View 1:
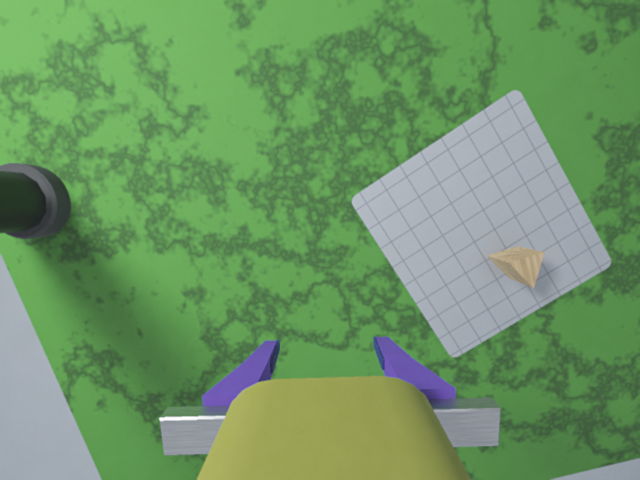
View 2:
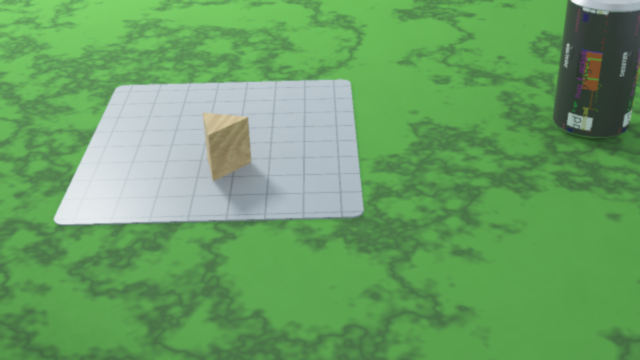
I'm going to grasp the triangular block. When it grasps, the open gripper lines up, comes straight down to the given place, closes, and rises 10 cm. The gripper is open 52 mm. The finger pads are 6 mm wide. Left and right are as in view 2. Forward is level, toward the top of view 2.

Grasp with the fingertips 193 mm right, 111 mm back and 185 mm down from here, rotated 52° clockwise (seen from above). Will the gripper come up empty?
Yes.

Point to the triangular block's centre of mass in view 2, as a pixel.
[221, 144]
